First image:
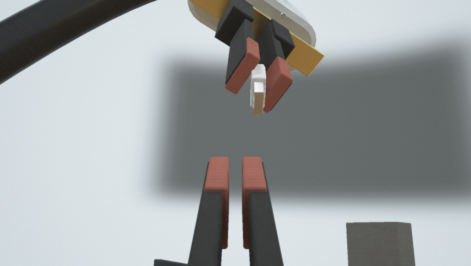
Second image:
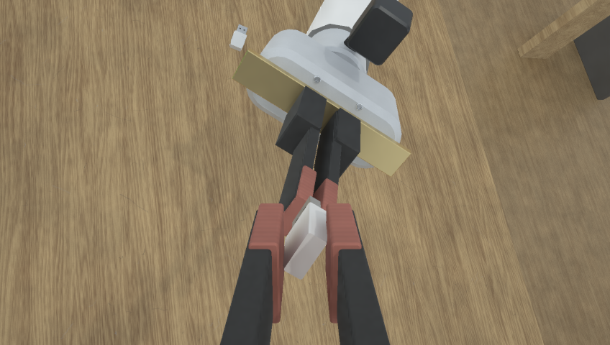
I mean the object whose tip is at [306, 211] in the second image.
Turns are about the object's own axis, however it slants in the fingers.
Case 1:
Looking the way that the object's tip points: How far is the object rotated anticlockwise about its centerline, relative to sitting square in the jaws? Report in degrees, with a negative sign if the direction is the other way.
-32
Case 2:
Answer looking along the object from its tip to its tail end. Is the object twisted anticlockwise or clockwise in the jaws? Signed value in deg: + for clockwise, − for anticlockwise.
-32
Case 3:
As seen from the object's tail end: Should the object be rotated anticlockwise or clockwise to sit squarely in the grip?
anticlockwise
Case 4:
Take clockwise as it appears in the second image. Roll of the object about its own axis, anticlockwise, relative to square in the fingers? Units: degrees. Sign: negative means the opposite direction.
-32
